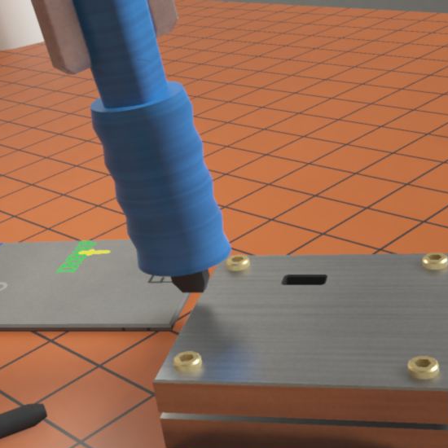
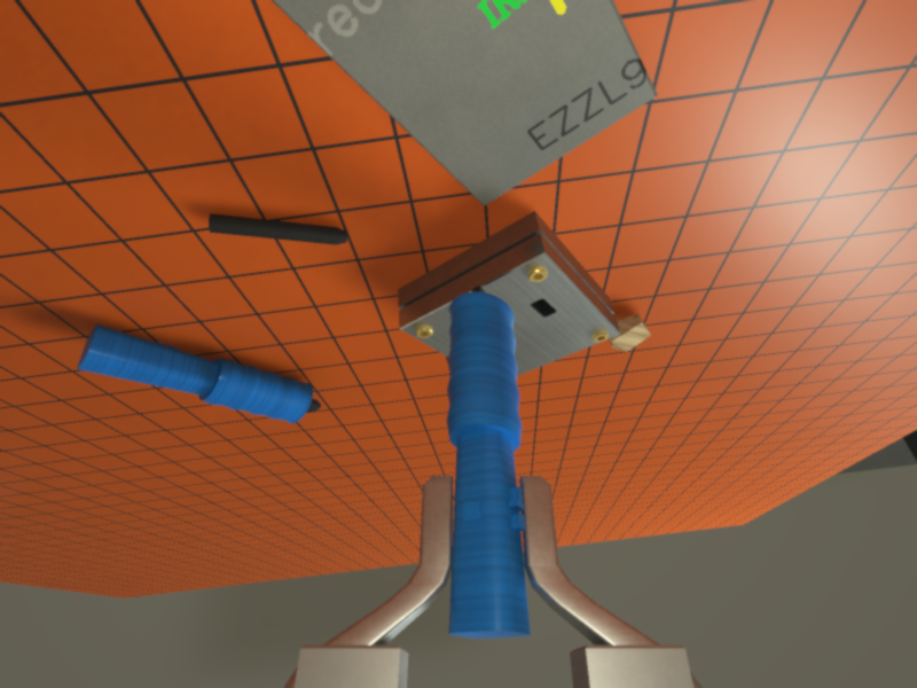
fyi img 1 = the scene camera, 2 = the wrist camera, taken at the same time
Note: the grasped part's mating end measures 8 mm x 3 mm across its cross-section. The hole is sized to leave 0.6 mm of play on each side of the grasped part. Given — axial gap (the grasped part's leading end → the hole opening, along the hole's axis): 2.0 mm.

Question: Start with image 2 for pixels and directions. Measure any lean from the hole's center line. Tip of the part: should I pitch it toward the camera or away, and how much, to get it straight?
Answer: Toward, 4°
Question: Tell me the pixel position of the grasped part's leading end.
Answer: (481, 291)
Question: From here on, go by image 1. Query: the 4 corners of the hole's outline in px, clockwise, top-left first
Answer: (285, 275), (326, 275), (323, 284), (282, 284)
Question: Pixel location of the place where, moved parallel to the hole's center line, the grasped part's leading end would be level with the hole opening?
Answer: (195, 298)
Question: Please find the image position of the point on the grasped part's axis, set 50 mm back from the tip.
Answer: (129, 73)
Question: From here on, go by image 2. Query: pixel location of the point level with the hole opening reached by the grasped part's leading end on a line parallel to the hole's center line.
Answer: (480, 286)
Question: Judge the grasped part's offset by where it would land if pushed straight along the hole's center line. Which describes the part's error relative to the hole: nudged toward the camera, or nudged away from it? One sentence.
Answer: It's nudged toward the camera.
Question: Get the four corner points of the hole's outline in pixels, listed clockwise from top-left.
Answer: (530, 304), (542, 298), (556, 311), (544, 317)
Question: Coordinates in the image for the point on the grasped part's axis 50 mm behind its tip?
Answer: (485, 461)
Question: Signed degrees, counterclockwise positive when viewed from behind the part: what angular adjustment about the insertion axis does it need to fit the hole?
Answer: +8
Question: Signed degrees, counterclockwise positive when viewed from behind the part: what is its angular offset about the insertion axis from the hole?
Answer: -8
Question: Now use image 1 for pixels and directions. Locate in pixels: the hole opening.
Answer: (304, 279)
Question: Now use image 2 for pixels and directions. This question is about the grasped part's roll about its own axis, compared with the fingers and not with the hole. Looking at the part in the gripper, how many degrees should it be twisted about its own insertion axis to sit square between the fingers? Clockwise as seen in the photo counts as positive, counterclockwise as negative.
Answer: 28°
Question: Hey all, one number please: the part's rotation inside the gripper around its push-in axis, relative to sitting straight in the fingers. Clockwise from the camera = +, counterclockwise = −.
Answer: -28°
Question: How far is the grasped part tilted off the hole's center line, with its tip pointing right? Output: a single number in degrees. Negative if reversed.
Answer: 5
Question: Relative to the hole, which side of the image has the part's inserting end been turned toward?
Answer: Right
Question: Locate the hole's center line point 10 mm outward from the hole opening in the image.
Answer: (549, 335)
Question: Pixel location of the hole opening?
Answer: (543, 308)
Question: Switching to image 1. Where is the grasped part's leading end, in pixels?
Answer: (194, 290)
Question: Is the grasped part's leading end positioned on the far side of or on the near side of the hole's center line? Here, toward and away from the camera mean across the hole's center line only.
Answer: Near side
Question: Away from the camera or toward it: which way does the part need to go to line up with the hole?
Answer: away
